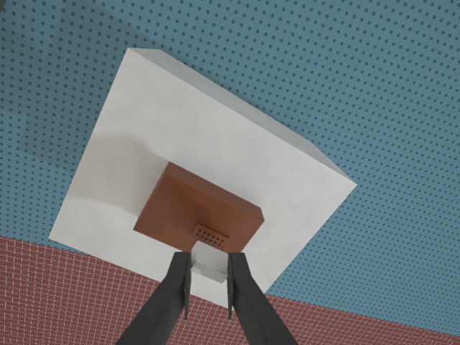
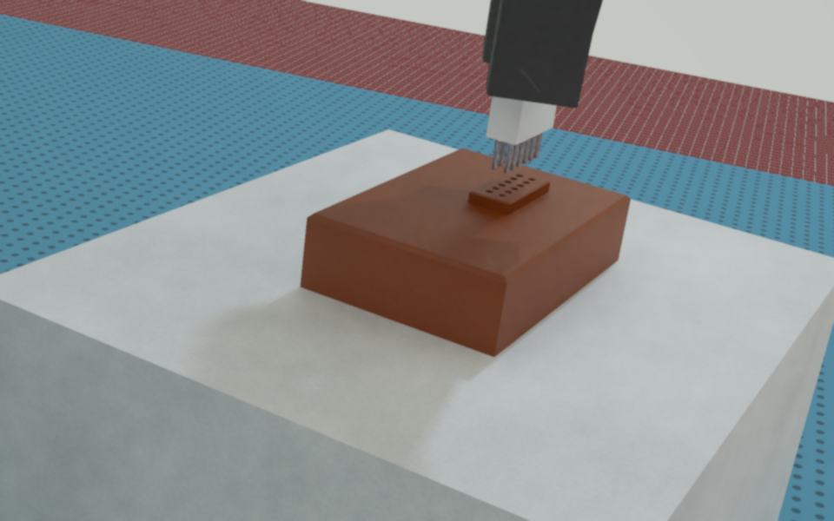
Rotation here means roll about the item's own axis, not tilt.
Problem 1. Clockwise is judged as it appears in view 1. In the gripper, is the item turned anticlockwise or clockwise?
clockwise
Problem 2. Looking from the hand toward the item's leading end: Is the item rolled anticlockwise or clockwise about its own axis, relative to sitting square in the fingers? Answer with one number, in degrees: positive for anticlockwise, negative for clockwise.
-28
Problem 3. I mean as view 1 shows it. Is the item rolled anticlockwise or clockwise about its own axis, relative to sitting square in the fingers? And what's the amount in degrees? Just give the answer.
28 degrees clockwise
